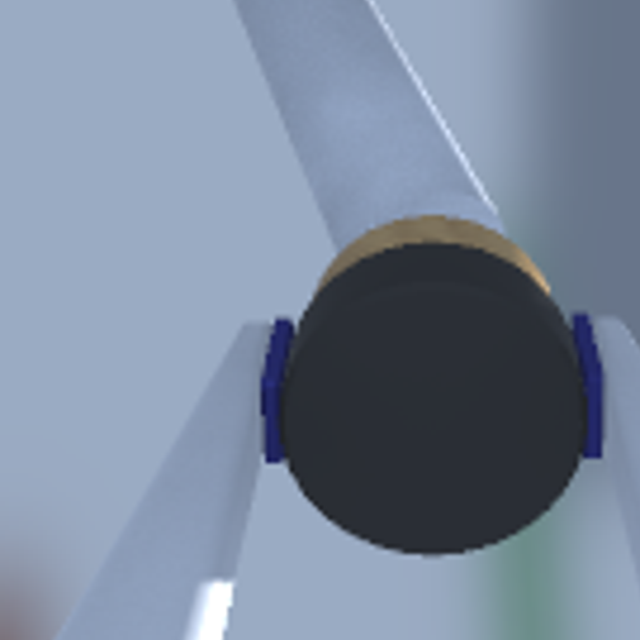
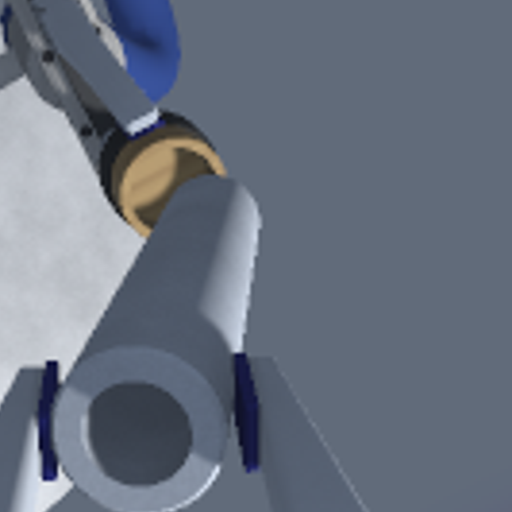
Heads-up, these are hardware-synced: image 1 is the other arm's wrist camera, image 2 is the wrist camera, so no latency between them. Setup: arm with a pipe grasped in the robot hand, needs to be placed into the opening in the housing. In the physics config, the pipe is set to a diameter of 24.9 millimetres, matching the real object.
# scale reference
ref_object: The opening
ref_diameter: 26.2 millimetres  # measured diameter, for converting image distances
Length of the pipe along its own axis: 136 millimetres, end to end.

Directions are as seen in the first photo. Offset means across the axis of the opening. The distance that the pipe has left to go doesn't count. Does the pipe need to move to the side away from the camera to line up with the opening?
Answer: No
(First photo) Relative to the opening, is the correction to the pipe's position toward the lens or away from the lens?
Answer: Toward the lens
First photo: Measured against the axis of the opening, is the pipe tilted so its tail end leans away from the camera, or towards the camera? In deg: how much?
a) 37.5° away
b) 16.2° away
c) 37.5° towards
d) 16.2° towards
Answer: d
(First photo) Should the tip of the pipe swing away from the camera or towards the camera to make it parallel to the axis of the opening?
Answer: towards
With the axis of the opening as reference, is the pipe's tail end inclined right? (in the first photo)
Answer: no
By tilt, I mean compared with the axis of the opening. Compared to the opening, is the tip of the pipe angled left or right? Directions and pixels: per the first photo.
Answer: Right.
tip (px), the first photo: [429, 260]
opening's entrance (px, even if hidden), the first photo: [432, 329]
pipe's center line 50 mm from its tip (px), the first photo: [344, 89]
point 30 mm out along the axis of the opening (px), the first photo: [430, 238]
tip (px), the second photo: [212, 221]
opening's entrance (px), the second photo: [174, 191]
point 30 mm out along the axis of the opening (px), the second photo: [204, 229]
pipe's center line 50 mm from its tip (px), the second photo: [194, 271]
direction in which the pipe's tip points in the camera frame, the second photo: [0.12, -0.20, 0.97]
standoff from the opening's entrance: 28.4 mm
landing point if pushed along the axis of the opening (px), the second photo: [182, 185]
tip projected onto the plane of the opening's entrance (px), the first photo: [429, 349]
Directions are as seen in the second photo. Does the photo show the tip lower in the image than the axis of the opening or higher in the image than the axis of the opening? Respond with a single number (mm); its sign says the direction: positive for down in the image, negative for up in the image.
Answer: -1.5
